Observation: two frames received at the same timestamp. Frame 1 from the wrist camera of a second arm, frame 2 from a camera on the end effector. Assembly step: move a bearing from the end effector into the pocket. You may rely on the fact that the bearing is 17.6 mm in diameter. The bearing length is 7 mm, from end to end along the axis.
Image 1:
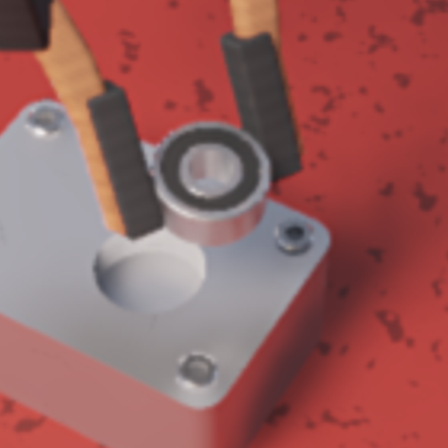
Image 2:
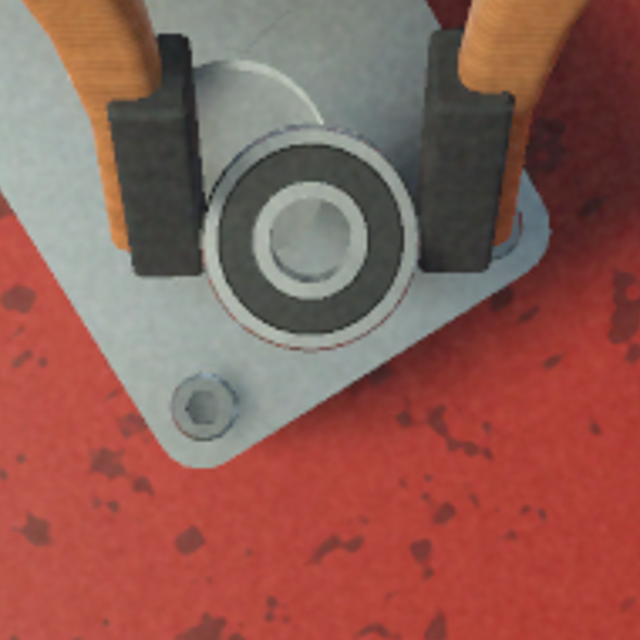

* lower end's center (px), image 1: [209, 196]
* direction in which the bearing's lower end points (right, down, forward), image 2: [0.04, -0.32, 0.95]
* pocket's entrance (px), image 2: [231, 162]
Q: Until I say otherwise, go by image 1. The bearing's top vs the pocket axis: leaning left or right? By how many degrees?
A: right, 3°
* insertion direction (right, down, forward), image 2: [0.04, -0.20, 0.98]
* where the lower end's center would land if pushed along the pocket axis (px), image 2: [311, 245]
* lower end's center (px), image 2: [311, 233]
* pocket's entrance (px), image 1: [149, 267]
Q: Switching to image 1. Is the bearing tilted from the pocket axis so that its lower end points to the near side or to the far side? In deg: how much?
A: far side, 7°
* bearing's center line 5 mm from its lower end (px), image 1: [210, 177]
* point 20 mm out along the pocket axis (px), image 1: [143, 188]
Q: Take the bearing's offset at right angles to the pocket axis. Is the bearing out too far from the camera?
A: No
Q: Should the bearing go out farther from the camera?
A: Yes
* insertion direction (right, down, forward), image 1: [-0.04, 0.53, 0.85]
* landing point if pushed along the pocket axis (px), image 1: [211, 284]
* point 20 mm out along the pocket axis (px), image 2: [222, 141]
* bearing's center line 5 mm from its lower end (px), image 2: [310, 238]
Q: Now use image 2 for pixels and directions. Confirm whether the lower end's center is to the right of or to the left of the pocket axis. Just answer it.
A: right
